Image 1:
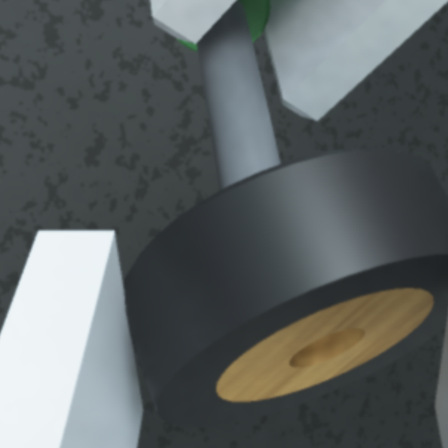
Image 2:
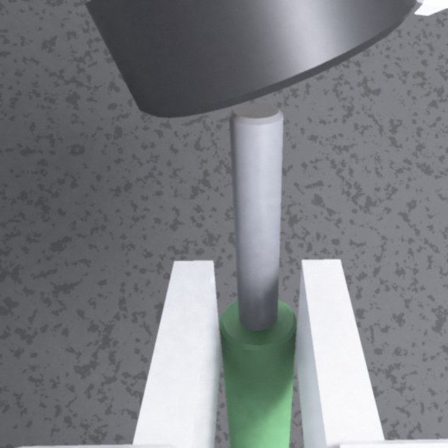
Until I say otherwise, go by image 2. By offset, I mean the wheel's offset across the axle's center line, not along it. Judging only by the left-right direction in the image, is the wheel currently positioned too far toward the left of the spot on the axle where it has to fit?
No
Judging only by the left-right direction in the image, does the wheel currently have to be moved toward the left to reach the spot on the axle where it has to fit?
Yes
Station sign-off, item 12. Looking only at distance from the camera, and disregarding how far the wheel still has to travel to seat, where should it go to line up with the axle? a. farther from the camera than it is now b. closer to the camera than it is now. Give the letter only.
a
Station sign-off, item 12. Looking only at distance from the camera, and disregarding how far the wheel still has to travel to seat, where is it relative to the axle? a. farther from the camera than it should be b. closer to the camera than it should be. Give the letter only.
b
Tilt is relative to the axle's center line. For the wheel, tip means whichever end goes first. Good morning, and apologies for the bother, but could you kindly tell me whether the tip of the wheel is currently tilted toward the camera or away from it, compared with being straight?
Toward
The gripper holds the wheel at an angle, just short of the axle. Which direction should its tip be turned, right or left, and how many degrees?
Left, 20 degrees
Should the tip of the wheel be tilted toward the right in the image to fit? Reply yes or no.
no
